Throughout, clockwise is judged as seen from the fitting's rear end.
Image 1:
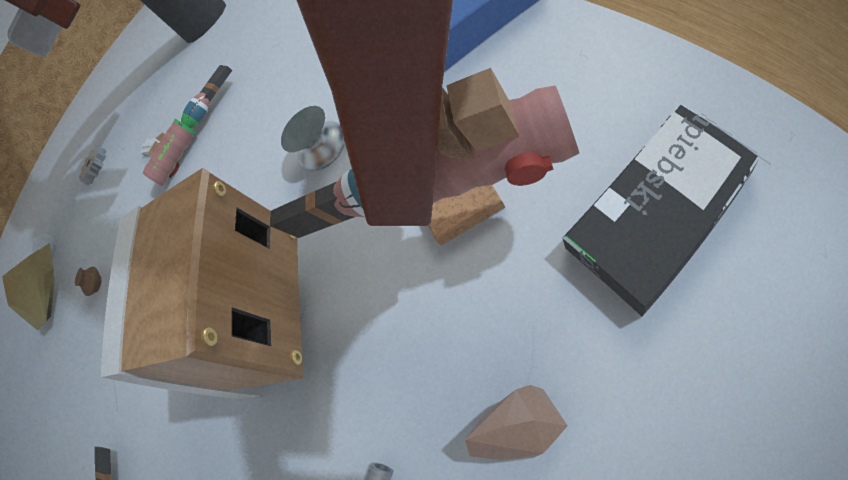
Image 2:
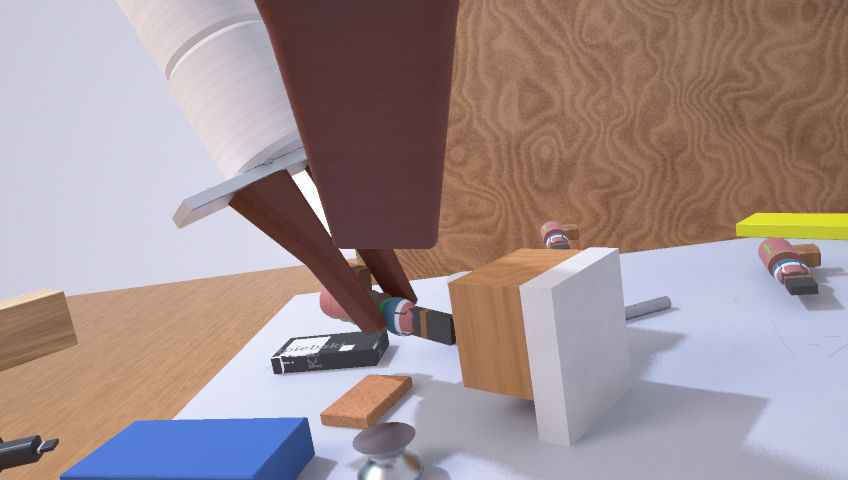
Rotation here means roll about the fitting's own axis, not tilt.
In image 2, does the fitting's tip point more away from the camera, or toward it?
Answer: Toward

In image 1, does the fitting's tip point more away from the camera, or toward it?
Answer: Away

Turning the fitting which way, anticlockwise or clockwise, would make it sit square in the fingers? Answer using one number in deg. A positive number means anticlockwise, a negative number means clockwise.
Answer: -14
